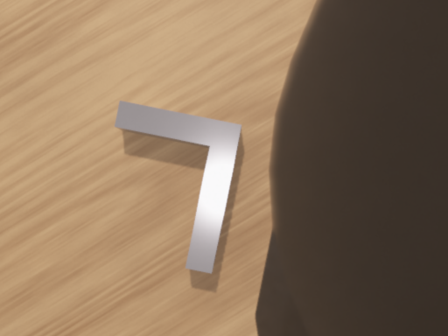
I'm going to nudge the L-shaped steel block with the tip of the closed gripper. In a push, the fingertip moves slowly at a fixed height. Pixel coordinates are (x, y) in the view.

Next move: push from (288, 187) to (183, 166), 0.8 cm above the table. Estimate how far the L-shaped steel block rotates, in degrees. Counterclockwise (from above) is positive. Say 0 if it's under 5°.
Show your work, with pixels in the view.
In the view, it goes mostly left.
The center of mass is at (195, 168).
The push's line passes through the center of mass.
Pushing left, through the center of mass, slides it with almost no turn.
Answer: 0
